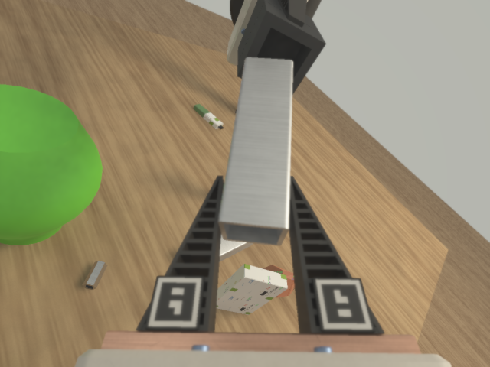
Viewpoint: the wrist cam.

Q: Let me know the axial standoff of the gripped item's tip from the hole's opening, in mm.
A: 12.6
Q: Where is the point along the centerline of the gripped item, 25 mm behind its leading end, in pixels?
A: (264, 106)
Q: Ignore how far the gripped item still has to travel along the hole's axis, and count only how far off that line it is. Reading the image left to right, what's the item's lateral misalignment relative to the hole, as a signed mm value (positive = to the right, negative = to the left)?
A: -10.1 mm
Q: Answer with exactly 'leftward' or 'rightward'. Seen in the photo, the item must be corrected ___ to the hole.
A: rightward
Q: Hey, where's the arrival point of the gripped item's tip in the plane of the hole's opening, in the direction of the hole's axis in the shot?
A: (266, 70)
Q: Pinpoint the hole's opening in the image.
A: (279, 61)
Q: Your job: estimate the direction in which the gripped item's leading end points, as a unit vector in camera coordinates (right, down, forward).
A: [0.11, -0.88, 0.46]
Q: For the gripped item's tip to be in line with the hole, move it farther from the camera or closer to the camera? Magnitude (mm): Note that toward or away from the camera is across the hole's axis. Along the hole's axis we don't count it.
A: 3.8 mm closer
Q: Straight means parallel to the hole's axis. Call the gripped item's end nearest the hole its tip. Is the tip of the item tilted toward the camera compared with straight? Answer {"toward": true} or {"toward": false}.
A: {"toward": true}
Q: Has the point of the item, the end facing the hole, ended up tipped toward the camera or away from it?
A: Toward the camera
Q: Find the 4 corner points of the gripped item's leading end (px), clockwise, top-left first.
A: (244, 57), (293, 60), (286, 98), (245, 95)
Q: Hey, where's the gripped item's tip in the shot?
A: (267, 79)
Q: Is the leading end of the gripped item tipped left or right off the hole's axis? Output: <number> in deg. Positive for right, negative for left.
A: 10
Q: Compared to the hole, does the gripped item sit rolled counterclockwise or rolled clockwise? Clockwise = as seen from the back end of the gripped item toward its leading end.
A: Counterclockwise
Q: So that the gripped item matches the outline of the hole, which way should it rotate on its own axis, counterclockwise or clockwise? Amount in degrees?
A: 25° clockwise
